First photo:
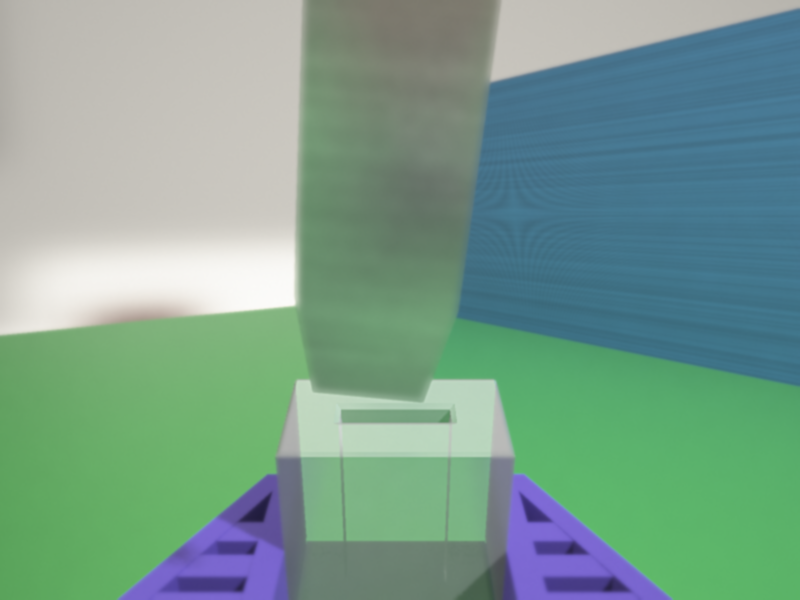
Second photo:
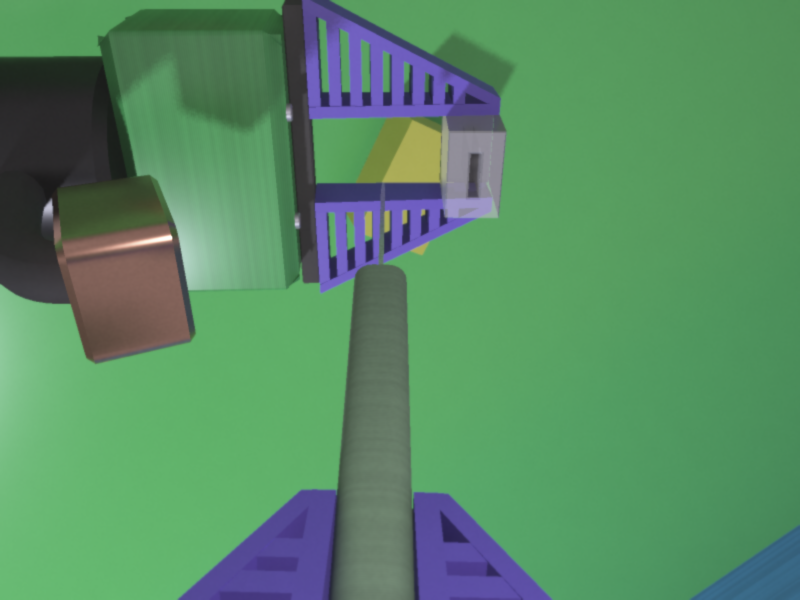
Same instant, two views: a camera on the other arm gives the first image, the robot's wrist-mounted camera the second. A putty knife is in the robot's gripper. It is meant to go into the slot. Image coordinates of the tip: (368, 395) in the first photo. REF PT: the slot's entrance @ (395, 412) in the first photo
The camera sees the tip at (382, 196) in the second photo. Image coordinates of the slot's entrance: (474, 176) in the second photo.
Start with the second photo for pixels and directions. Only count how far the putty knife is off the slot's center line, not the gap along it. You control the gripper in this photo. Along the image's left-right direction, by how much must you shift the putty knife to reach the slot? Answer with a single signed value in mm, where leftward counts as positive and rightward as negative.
-26.1 mm

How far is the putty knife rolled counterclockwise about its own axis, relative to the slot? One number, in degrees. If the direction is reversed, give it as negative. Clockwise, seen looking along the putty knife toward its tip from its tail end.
-2

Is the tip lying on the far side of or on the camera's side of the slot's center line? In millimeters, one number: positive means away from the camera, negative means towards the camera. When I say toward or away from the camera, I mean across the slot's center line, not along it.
-5.3

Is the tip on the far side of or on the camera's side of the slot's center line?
camera's side

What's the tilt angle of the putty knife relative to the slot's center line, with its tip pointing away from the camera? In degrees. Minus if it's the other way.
-5

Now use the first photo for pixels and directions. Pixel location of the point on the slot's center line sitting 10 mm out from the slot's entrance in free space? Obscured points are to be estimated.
(395, 341)

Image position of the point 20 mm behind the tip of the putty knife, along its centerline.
(390, 131)

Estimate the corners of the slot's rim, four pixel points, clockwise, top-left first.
(340, 405), (450, 405), (452, 420), (338, 420)

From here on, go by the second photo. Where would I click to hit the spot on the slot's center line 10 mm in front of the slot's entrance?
(478, 189)

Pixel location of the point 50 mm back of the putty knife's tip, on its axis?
(379, 311)

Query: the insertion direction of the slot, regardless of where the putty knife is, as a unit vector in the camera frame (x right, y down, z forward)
[0.00, -0.53, 0.85]

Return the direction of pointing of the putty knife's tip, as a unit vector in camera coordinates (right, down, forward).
[0.00, -0.60, 0.80]

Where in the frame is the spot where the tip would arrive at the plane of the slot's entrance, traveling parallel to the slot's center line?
(384, 169)

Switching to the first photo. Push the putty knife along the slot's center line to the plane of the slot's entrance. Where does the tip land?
(372, 583)

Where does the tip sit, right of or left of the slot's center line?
left
